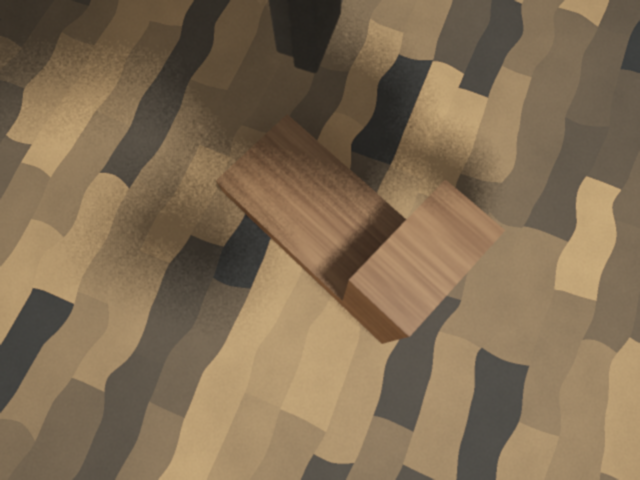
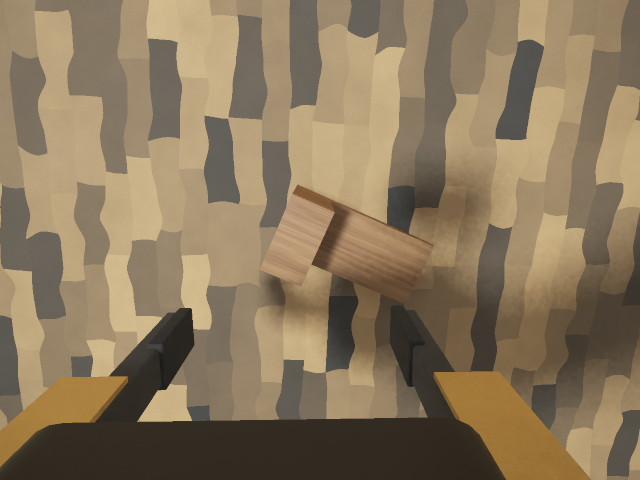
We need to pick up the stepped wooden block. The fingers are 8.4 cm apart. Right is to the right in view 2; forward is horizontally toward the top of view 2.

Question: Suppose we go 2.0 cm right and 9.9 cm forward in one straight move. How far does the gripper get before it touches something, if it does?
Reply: All the way
